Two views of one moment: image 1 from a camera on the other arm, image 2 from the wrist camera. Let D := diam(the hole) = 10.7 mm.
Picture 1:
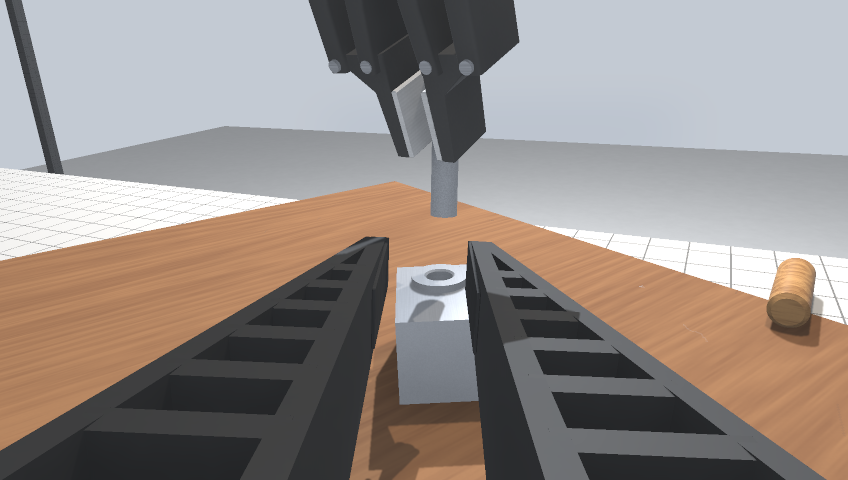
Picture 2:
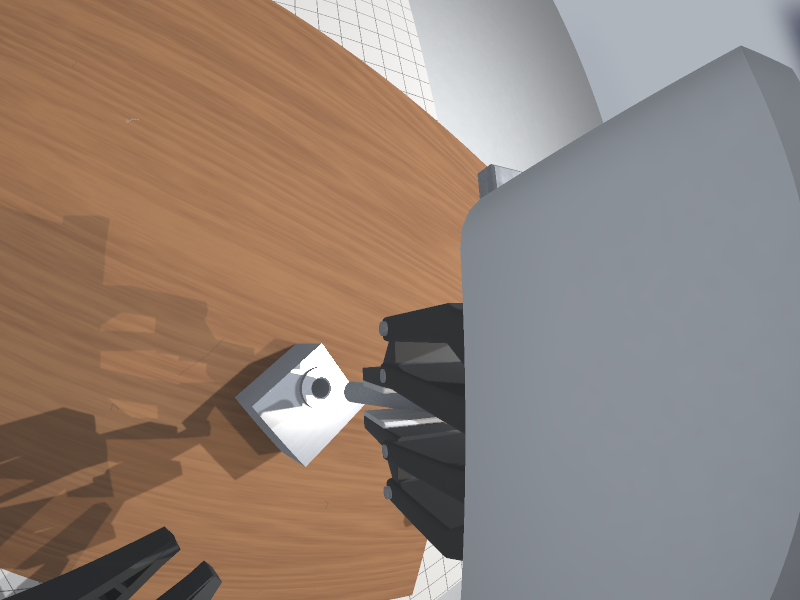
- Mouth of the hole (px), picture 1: [439, 274]
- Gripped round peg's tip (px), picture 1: [443, 215]
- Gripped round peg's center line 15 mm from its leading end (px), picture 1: [444, 176]
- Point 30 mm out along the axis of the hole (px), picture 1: [437, 202]
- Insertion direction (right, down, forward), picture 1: [0.03, 0.94, 0.34]
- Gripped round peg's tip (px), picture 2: [352, 391]
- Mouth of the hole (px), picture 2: [321, 388]
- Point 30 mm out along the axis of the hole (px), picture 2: [351, 394]
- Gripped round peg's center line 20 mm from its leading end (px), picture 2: [381, 394]
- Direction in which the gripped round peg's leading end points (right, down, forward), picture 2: [-0.72, 0.11, 0.68]
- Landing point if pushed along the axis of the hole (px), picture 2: [328, 387]
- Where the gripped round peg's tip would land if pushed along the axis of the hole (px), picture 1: [445, 270]
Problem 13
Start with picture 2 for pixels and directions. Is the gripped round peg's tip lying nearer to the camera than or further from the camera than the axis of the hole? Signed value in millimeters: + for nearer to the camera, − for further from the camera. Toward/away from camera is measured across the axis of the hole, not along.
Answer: -4.4
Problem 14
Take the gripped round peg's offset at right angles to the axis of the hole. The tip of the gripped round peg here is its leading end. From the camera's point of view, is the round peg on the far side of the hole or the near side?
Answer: The far side
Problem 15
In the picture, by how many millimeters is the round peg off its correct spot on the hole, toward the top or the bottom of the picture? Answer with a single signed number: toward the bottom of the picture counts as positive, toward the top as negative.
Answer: -1.5 mm
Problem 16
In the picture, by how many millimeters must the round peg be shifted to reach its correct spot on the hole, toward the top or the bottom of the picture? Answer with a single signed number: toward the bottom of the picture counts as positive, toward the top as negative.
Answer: +1.5 mm
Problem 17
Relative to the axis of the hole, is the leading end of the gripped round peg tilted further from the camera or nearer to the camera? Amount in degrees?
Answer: 6° nearer
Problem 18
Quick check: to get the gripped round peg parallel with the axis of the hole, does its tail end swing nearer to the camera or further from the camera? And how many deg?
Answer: 6° nearer
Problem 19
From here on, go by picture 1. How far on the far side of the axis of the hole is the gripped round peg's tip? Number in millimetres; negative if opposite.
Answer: 4.0
